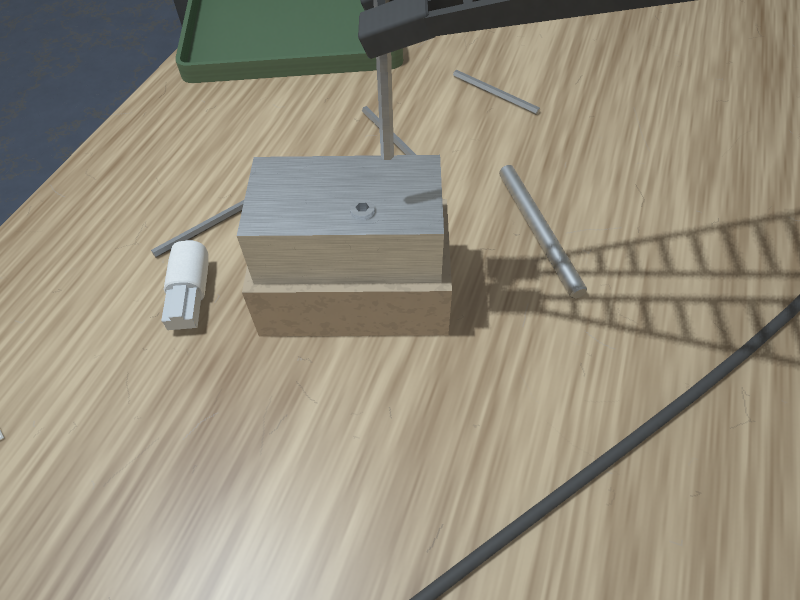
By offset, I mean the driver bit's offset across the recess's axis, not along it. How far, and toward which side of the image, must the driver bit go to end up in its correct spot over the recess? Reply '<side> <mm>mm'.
left 9mm
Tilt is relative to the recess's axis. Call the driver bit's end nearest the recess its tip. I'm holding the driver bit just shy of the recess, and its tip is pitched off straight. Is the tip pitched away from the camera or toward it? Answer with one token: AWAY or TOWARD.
TOWARD
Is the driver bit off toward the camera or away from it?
away
